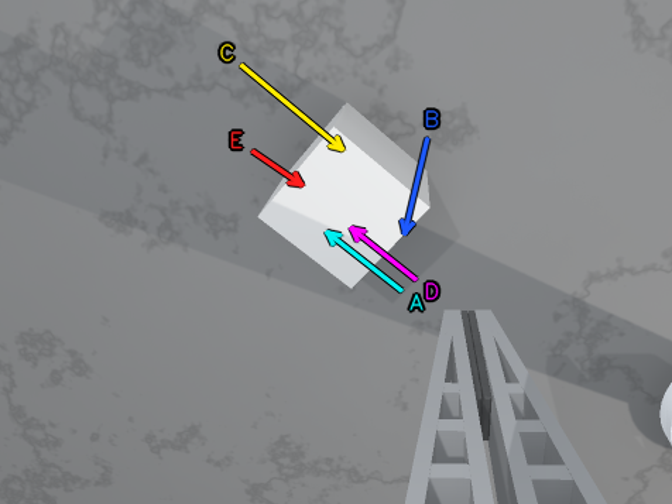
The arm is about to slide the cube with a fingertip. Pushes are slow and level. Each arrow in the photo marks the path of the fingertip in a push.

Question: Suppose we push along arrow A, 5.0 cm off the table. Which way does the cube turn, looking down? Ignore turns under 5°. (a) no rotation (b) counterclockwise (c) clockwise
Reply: c
